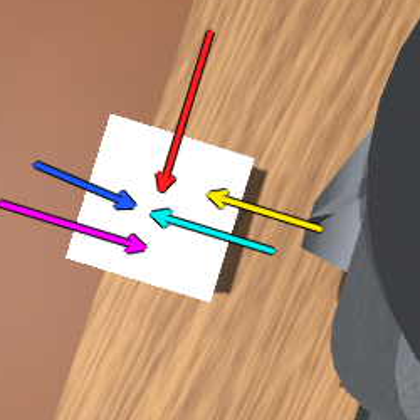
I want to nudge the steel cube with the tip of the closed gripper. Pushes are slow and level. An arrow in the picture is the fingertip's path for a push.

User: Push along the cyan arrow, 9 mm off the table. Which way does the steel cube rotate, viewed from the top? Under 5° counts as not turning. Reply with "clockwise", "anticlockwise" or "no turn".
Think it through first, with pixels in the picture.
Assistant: The push goes from [272, 251] to [154, 214].
In the picture, it goes mostly left.
The center of mass is at [156, 212].
The push's line passes through the center of mass.
Pushing left, through the center of mass, slides it with almost no turn.
Answer: no turn
